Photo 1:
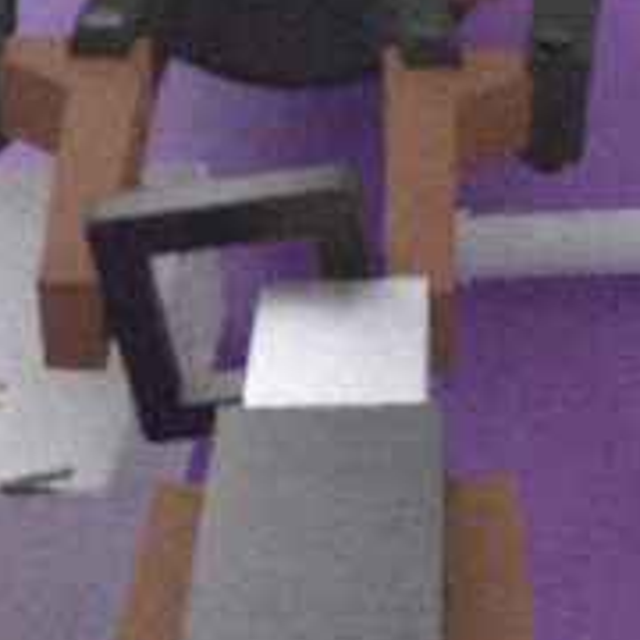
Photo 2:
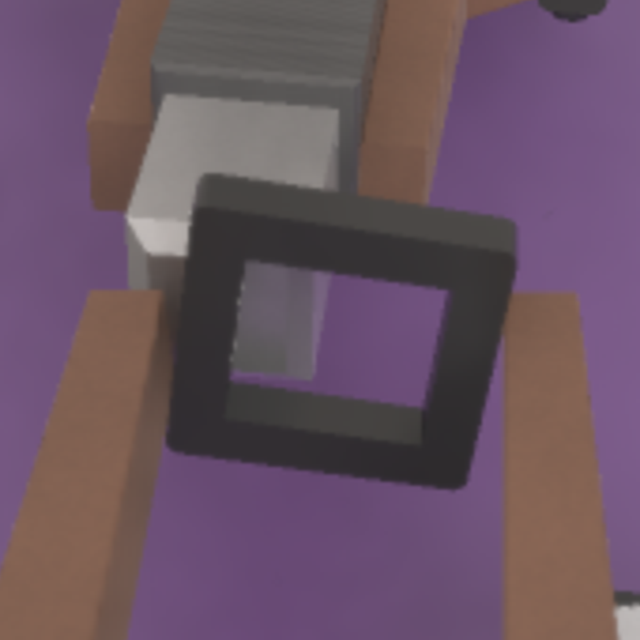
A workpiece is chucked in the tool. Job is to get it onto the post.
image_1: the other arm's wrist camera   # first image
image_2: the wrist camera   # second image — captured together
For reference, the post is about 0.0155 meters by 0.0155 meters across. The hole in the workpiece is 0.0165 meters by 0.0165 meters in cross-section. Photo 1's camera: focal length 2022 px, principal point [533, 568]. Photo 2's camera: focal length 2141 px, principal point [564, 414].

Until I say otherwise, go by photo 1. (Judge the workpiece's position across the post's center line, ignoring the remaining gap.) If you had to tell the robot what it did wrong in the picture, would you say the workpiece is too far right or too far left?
I'd say it's too far left.

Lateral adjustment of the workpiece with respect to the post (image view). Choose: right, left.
Right

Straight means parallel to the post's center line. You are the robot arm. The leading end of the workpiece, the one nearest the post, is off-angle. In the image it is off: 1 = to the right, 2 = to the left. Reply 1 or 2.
1

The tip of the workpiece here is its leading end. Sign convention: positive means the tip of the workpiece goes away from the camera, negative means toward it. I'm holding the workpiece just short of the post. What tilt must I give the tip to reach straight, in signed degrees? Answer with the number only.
2

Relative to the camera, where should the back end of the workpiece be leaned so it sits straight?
Toward the camera

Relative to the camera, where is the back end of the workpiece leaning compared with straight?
Away from the camera
